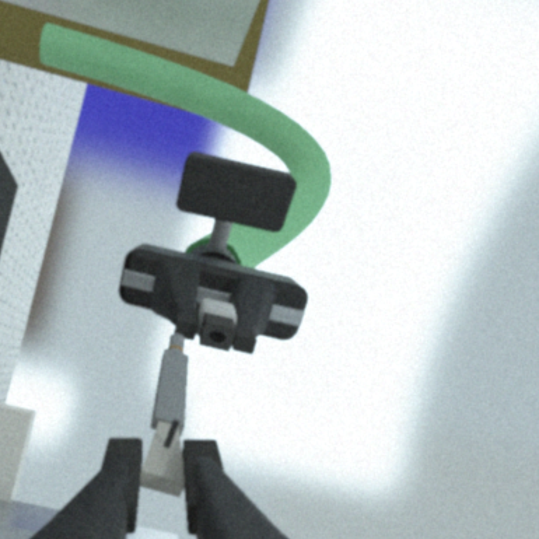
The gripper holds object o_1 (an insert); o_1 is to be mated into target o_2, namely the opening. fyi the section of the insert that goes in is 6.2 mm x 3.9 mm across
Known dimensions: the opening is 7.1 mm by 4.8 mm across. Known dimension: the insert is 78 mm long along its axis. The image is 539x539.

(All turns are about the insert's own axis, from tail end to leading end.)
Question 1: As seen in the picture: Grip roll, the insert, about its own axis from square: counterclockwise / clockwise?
Clockwise

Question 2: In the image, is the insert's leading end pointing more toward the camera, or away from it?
Away
